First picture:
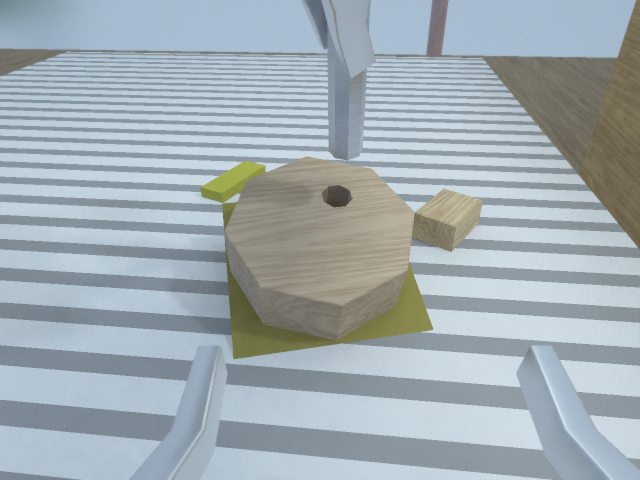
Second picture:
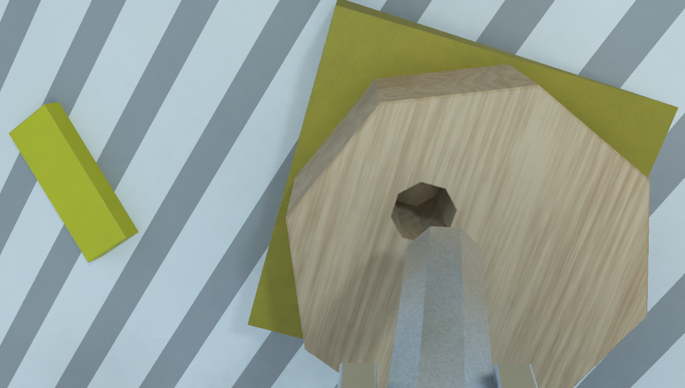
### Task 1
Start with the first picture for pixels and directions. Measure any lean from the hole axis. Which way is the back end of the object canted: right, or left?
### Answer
It's canted left.
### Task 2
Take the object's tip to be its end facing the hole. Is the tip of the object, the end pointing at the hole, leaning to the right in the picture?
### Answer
Yes
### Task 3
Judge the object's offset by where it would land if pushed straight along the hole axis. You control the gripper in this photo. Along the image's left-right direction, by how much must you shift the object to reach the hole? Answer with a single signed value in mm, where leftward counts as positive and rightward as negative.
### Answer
+2.0 mm
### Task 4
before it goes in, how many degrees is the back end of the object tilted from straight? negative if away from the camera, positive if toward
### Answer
-6°
